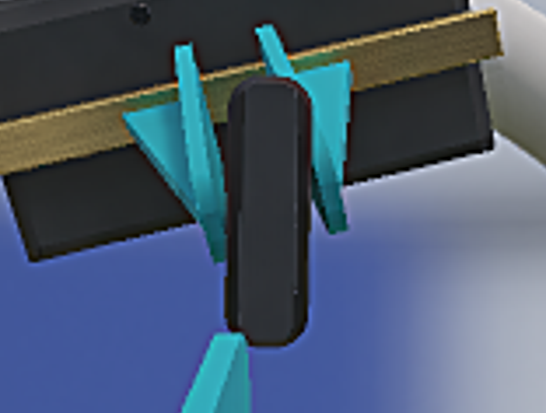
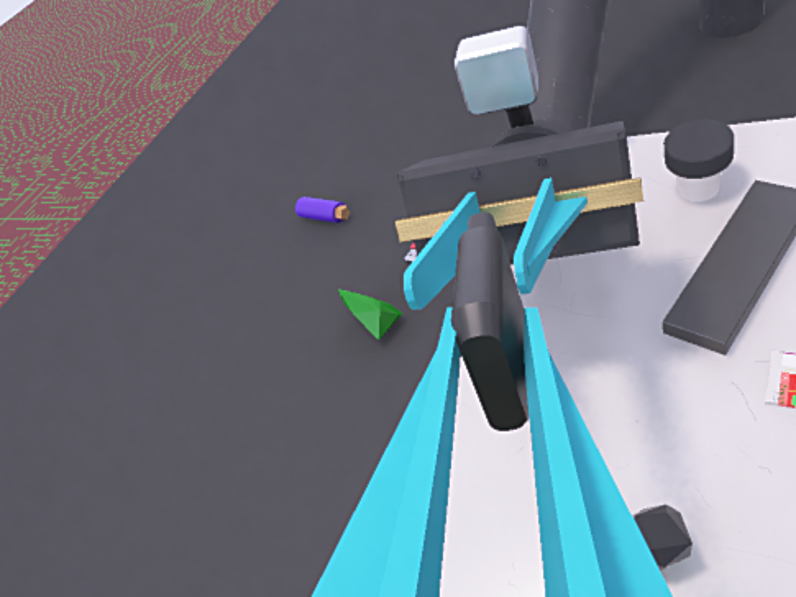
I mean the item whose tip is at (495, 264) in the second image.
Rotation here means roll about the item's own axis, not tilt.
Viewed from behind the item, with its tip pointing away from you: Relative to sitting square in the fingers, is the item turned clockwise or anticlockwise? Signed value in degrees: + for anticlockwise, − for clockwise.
16
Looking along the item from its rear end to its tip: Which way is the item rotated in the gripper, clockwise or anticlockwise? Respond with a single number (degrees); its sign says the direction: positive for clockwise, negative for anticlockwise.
-16
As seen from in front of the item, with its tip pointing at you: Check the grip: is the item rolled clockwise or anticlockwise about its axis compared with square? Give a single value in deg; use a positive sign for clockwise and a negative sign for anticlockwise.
16
